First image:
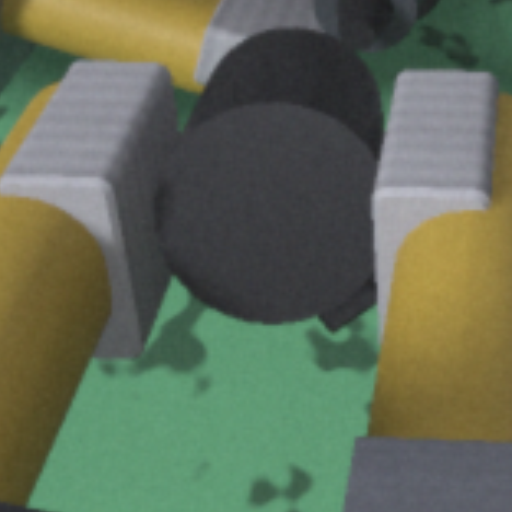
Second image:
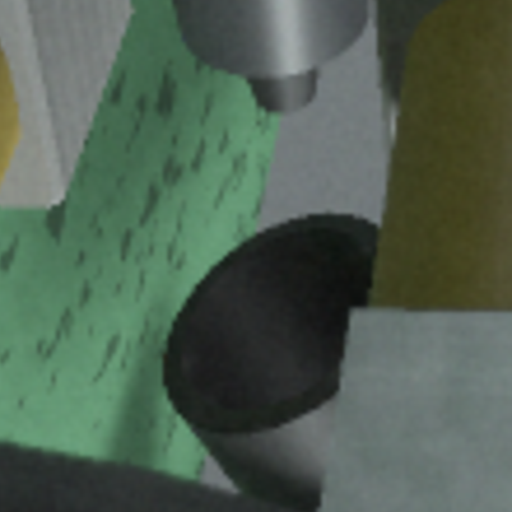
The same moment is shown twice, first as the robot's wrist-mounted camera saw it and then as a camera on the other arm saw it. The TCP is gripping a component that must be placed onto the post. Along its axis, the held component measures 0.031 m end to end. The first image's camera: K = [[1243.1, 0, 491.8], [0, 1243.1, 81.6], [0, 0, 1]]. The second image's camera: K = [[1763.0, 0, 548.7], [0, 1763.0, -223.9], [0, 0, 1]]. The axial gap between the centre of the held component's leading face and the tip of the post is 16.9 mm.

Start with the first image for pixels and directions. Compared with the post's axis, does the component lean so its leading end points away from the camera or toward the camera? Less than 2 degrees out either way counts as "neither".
away

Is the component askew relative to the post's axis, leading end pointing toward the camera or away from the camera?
away

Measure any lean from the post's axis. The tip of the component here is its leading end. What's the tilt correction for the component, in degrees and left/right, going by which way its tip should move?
2.4° right

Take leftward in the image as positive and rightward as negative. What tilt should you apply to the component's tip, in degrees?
-2.4°
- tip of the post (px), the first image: [357, 36]
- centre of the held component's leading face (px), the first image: [292, 114]
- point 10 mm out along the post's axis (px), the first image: [344, 82]
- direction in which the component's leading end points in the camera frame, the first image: [-0.11, -0.23, 0.97]
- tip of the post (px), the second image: [285, 92]
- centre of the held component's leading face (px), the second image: [280, 315]
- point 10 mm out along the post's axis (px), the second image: [297, 200]
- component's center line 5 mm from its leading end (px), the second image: [310, 358]
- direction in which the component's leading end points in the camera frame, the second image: [-0.35, -0.78, -0.52]
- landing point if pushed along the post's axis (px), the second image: [256, 137]
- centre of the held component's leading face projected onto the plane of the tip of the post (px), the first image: [319, 33]

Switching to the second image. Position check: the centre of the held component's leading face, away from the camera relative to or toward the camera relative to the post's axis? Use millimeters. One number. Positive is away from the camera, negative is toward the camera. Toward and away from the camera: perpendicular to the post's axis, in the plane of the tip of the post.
-4

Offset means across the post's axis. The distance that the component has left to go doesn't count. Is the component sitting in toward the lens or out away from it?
in
